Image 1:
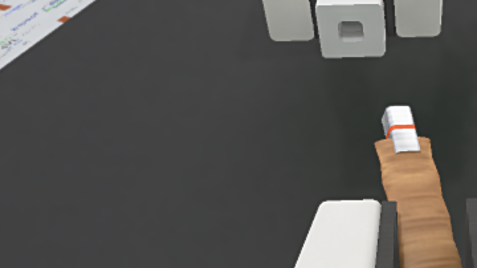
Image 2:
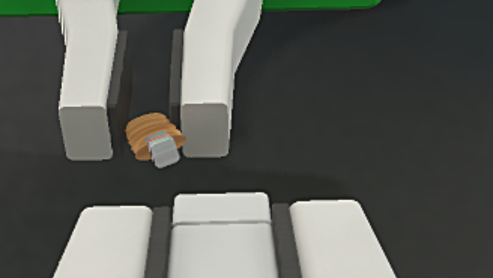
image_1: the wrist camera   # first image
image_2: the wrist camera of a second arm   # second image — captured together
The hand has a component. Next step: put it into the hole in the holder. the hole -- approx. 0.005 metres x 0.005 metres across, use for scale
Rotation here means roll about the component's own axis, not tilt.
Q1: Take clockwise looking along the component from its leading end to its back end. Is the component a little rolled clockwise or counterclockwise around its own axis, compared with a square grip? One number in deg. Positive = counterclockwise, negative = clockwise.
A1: 17
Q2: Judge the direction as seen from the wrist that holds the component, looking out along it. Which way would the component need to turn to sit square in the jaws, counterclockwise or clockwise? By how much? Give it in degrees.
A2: 17° counterclockwise
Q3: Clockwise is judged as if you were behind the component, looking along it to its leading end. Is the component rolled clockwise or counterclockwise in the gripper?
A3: Clockwise
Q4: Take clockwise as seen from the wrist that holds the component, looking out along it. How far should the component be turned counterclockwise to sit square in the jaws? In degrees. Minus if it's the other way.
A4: 17
